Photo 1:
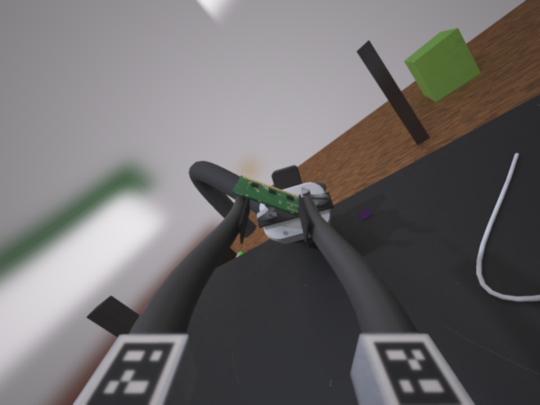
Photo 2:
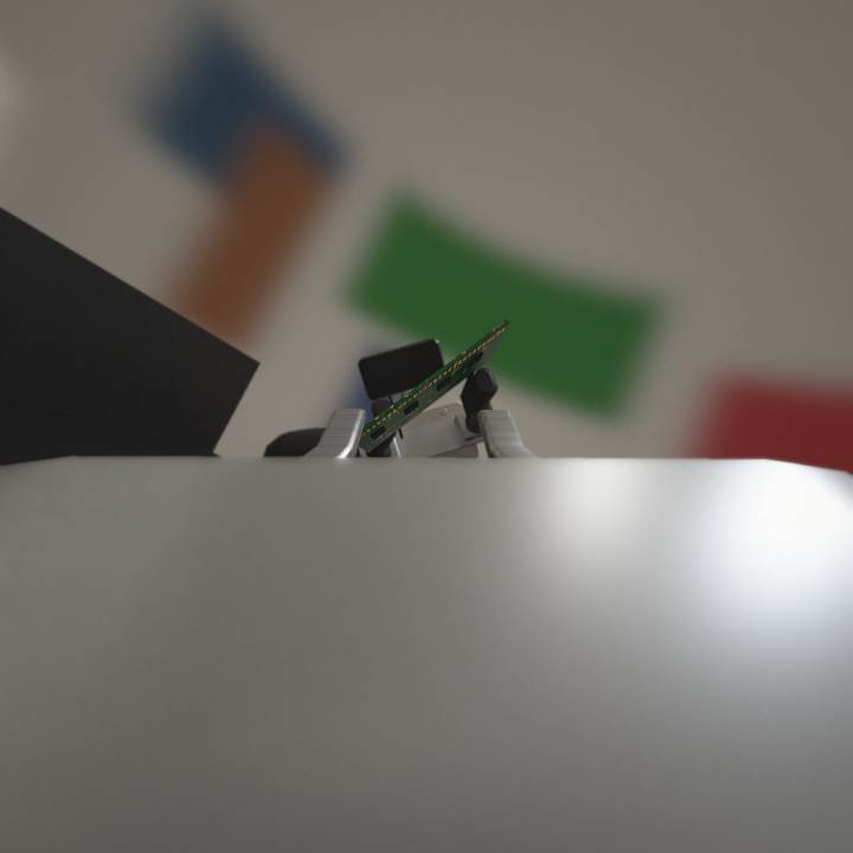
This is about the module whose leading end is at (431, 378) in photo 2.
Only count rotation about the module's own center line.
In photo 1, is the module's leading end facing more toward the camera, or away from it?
away
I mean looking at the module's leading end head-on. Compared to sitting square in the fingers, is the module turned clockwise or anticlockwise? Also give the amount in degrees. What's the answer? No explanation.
anticlockwise, 21°
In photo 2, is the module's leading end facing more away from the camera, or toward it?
toward
